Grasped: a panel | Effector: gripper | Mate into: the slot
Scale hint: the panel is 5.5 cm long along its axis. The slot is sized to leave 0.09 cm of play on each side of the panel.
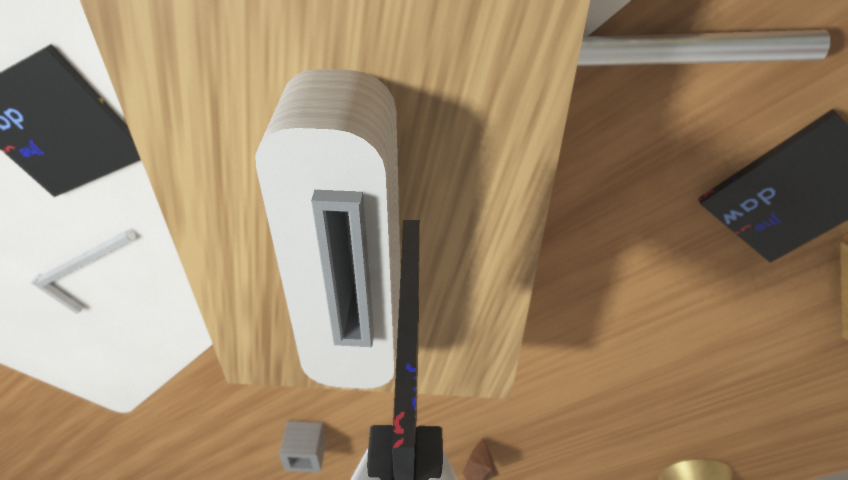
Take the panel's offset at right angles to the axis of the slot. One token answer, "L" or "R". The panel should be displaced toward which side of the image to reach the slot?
L

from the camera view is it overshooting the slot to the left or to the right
to the right

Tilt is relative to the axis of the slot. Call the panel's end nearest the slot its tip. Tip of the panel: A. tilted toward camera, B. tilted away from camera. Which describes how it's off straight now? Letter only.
A

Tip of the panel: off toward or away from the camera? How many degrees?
Toward, 4°

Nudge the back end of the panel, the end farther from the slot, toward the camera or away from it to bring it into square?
Toward the camera

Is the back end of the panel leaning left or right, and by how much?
Right, 3°

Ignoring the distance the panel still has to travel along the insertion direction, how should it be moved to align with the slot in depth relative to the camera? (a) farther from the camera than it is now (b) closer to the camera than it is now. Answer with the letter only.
a

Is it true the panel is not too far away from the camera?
Yes

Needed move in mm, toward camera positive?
-9.4 mm
